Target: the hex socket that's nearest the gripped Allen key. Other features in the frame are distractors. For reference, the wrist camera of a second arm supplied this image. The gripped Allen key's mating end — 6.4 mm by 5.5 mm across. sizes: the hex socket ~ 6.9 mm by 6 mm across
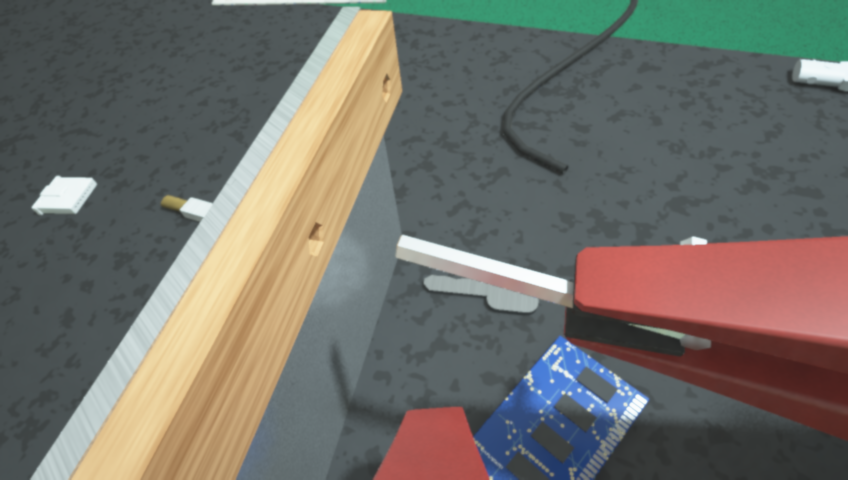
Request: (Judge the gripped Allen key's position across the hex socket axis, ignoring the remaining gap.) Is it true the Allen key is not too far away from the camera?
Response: No

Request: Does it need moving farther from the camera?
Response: No.

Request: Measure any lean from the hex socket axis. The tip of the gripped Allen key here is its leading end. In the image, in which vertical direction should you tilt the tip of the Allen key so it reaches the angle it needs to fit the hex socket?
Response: Down

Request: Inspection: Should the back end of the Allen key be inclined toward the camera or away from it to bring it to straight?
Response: The back end should be inclined 3° toward the camera.

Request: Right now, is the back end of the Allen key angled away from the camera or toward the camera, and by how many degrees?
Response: Away from the camera, 3 degrees

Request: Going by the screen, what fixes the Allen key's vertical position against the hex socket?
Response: Bring it lower

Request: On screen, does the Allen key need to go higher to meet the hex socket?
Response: No

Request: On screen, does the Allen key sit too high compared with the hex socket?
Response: Yes
